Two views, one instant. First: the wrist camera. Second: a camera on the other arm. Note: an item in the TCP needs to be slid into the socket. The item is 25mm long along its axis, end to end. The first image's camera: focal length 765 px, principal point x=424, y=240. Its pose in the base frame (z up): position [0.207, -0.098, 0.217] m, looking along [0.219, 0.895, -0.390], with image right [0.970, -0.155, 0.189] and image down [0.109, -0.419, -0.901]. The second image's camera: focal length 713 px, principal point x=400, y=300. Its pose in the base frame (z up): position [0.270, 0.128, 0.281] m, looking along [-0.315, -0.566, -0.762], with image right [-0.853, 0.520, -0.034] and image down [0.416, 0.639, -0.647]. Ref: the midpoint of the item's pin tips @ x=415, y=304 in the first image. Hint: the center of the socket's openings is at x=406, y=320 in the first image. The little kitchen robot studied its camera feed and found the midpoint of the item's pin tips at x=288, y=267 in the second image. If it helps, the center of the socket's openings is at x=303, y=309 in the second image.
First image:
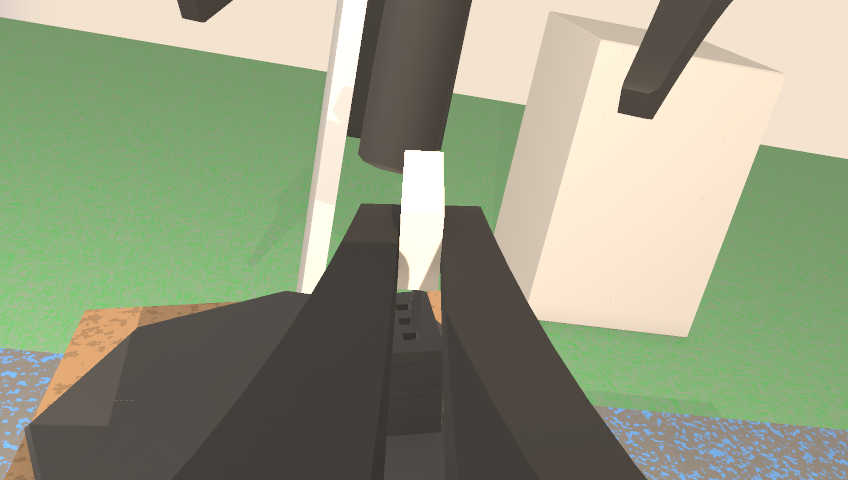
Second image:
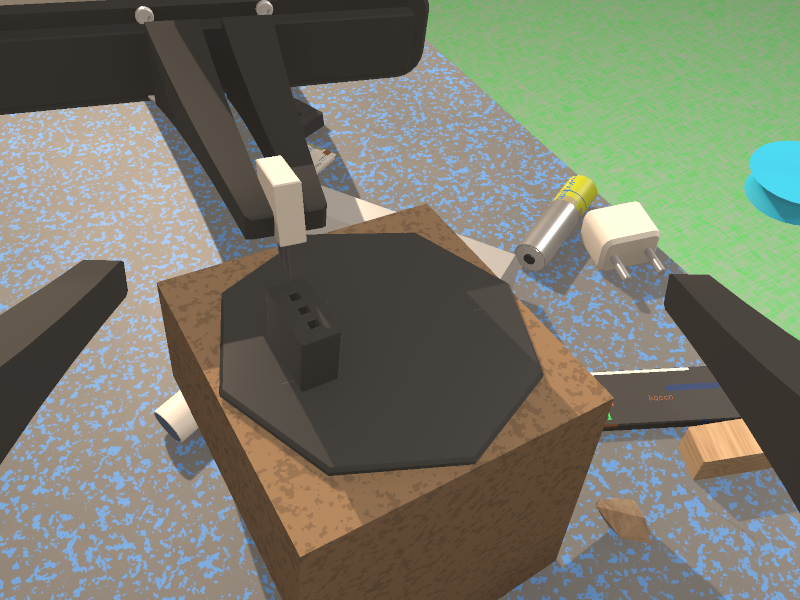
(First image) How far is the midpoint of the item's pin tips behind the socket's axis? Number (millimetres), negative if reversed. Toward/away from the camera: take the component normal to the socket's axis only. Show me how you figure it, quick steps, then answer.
The first image: tip at x=415, y=304, socket at x=406, y=320
The second image: tip at x=288, y=267, socket at x=303, y=309
Let g be the gap along the axis, d the offset away from the first image's camera, and s the offset to the right in the first image
s ≈ 1.6 mm
In the first image it looks 2.6 mm out along the axis: 0.86 g + 0.51 d = 2.6
In the second image it looks 10.0 mm out along the axis: 0.7 g - 0.68 d - 0.23 s = 10.0
Solving: g = 7.5 mm, d = -7.5 mm
So: -7.5

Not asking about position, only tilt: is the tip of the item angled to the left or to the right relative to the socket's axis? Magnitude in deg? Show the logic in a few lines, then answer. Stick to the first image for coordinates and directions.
Tip at x=415, y=304
20 mm back along its center line: x=421, y=207
If it were straight, that would be at x=417, y=193
The difference has a component of 3.9 px to the right
At about 6.51 px/mm, that's 3.9 / 6.51 = 0.6 mm
Its rear end leans asin(0.6 / 20) = 2° that way, so its tip points to the left
So: left, 2°

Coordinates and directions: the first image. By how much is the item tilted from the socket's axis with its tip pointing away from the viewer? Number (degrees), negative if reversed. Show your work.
If it were straight, the item would be seen about 60° from end-on
It's seen about 47° from end-on
Its rear end leans 60 - 47 = 13° toward the viewer, so its tip points away from the viewer
So: 13

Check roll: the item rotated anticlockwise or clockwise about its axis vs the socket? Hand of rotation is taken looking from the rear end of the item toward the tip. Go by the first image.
clockwise
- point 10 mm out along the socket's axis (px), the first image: x=407, y=270
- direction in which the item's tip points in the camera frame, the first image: [-0.05, 0.79, 0.61]
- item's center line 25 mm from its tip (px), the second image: x=277, y=170
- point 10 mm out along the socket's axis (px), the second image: x=304, y=279
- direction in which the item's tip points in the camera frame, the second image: [0.01, 0.84, 0.55]
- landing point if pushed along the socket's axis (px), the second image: x=288, y=290
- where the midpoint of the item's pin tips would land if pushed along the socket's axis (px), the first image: x=414, y=342
